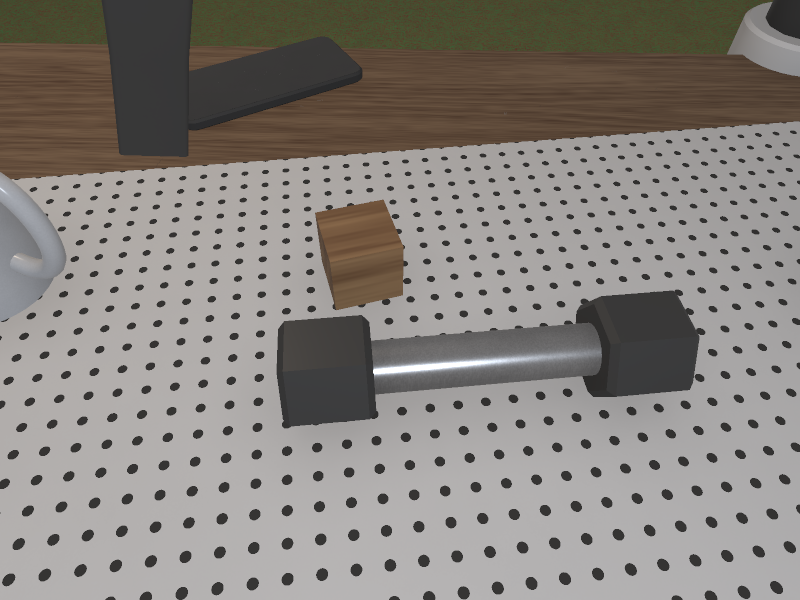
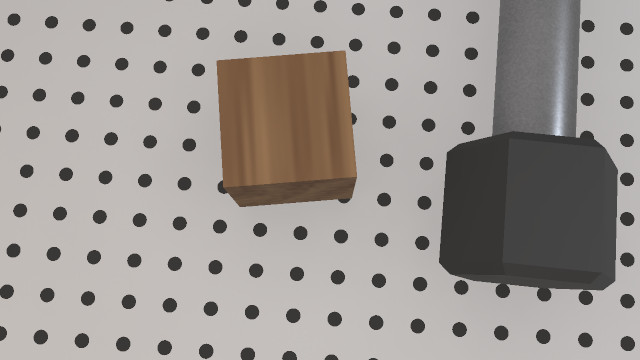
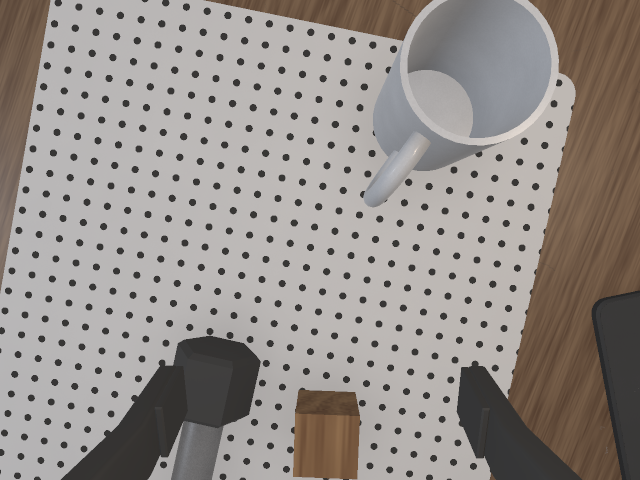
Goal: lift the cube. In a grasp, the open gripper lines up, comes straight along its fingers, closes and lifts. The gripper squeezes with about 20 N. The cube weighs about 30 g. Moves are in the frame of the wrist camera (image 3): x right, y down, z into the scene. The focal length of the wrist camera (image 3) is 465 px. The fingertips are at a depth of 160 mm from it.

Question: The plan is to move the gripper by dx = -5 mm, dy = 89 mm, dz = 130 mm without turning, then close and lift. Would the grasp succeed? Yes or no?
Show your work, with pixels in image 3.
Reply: Open fingertips: (238, 464) and (388, 465)
Their height above the table: 13 mm
Way in: clear.
The fingers overlap it by 16 mm from their tips.
They only catch its edge, so the first finger pushes it aside.
Answer: No

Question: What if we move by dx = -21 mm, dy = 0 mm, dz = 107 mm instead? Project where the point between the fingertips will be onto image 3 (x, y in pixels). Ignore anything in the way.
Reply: (284, 329)

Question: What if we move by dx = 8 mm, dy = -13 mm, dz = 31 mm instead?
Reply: (342, 334)

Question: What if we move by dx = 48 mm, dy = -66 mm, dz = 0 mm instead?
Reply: (460, 196)

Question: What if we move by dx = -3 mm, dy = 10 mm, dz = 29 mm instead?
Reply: (315, 389)
